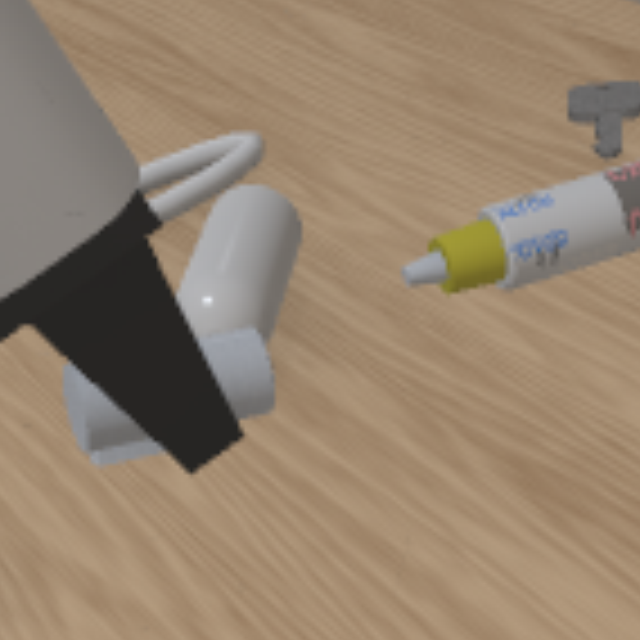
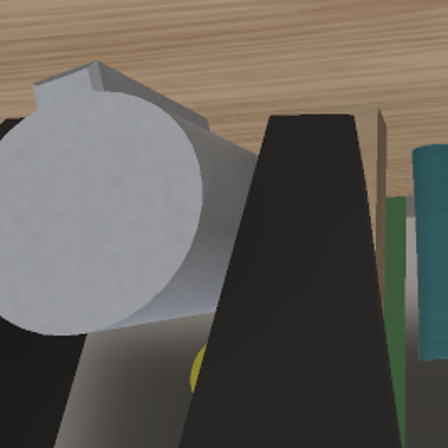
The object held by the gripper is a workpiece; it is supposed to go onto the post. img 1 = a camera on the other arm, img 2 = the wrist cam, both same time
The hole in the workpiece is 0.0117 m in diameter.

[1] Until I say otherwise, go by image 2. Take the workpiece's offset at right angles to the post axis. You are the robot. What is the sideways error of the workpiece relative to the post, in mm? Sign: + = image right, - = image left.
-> +6.9 mm

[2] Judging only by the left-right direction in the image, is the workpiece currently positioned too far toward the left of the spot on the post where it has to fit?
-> No

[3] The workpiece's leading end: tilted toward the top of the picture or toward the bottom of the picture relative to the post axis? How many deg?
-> Up, 6°

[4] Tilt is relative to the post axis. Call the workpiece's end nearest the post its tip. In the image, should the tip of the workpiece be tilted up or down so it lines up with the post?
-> down

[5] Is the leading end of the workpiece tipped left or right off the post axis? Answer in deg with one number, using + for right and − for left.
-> 0

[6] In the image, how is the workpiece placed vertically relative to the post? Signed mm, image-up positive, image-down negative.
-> +12.5 mm

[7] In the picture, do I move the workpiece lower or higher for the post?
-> Move it lower in the picture.

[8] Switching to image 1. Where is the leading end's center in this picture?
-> [261, 370]

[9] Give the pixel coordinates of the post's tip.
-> [405, 277]

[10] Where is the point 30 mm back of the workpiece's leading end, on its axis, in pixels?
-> [80, 408]

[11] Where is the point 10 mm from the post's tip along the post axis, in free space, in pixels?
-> [347, 294]

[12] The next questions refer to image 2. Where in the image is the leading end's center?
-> [232, 229]

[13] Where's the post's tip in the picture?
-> [214, 373]

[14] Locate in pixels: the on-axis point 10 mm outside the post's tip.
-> [185, 373]

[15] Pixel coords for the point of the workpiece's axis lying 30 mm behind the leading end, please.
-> [91, 208]

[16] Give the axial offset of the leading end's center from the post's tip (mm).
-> 24.0 mm

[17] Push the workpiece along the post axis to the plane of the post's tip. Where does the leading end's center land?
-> [286, 259]

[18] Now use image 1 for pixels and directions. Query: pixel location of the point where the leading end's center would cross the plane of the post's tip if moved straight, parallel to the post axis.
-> [396, 327]

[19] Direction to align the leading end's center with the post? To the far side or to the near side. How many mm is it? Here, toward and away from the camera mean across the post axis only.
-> Near side, 12.3 mm

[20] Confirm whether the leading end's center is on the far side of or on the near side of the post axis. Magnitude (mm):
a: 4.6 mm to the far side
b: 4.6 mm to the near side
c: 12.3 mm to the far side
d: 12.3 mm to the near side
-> c
